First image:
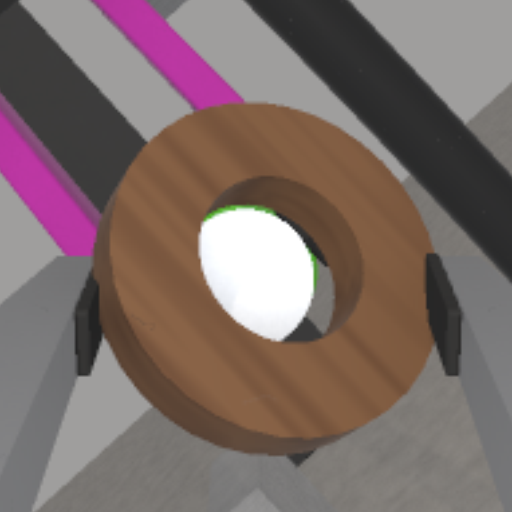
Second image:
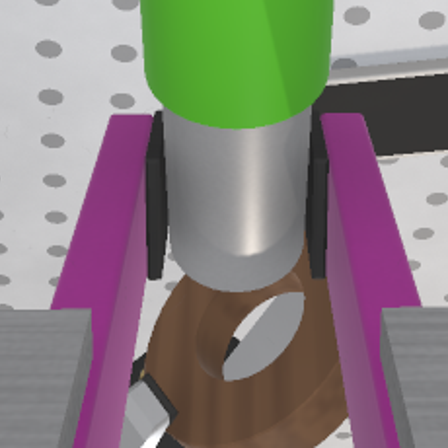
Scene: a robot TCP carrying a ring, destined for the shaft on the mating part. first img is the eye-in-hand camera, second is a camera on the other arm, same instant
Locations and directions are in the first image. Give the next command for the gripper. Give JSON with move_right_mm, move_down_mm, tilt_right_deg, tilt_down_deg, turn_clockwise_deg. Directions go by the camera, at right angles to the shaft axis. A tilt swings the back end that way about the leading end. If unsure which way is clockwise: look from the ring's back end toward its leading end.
{"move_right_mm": -2.2, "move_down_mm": 0.7, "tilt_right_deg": -22, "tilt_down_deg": 23, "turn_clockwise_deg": 0}
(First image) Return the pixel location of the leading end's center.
(257, 281)
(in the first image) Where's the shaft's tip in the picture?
(244, 279)
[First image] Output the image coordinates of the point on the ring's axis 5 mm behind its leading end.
(271, 267)
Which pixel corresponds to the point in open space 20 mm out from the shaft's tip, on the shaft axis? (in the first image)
(241, 285)
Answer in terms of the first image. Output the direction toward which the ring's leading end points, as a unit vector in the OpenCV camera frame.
[-0.37, 0.51, 0.77]
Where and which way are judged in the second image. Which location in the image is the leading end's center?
(248, 320)
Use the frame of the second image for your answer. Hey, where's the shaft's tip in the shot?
(236, 236)
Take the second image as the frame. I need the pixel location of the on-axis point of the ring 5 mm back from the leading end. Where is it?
(264, 335)
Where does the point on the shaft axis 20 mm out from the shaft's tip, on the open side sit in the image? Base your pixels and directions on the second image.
(236, 314)
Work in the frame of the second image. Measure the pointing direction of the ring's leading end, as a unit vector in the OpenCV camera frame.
[-0.53, -0.70, -0.48]
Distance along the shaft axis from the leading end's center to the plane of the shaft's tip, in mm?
22.9 mm
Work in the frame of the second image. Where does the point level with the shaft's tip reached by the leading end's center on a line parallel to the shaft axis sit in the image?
(249, 231)
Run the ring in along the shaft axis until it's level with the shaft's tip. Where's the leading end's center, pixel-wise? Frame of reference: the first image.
(258, 274)
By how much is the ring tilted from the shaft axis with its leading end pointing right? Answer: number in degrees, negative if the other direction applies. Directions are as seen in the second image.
-33
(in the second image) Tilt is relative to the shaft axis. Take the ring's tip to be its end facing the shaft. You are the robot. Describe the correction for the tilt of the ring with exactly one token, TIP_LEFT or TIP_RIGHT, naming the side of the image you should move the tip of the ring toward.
TIP_RIGHT
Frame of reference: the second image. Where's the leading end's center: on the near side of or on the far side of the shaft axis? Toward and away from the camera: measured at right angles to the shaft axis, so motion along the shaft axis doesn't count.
Far side
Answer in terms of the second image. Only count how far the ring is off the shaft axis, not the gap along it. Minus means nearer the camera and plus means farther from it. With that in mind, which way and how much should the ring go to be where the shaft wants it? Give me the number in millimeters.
-1.0 mm
